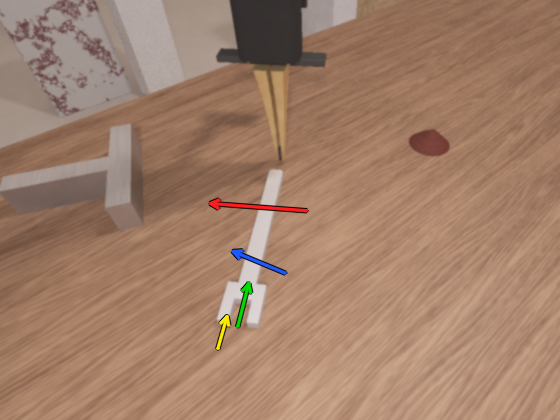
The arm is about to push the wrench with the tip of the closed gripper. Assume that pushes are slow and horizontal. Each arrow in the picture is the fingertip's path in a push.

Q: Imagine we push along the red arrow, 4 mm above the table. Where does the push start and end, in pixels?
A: From (306, 210) to (210, 203)

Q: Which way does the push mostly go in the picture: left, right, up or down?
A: left

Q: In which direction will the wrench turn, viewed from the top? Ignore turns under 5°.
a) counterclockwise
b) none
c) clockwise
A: a
